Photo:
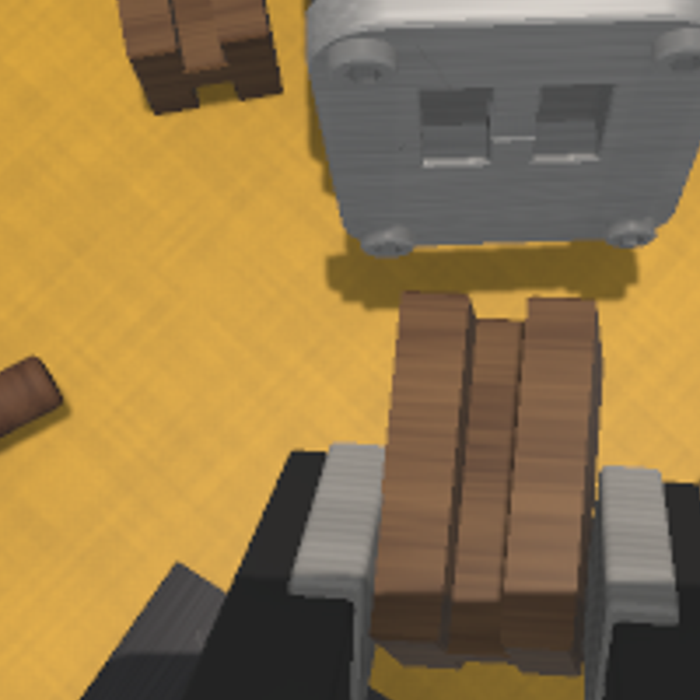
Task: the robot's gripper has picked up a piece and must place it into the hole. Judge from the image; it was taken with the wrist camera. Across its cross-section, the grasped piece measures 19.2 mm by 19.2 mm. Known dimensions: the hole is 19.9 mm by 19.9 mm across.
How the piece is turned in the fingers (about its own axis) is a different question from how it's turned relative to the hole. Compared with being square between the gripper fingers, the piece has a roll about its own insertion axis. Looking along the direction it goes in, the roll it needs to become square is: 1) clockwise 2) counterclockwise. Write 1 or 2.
1

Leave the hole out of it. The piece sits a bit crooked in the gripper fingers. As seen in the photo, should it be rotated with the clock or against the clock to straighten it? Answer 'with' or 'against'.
with

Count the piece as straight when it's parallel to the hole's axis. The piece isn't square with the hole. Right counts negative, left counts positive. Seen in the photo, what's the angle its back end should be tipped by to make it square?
-8°

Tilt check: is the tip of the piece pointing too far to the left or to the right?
right

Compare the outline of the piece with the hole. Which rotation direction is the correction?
Clockwise

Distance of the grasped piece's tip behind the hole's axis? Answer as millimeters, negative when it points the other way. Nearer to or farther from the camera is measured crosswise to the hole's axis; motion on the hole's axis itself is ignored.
-4

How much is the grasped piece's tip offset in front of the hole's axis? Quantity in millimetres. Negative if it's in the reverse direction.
4

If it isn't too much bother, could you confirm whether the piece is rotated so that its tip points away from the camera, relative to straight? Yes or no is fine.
Yes

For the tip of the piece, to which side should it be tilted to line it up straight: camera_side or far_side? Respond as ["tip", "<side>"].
["tip", "camera_side"]

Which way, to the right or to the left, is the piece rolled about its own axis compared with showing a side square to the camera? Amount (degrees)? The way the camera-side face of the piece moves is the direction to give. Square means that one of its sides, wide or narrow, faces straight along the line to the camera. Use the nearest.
Left, 7°
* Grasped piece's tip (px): [508, 327]
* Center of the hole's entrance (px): [514, 127]
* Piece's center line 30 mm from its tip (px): [484, 613]
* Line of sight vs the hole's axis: 67°
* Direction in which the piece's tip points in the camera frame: [0.07, -0.97, 0.22]
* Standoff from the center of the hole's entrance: 23 mm
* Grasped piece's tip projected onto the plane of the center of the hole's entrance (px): [495, 115]
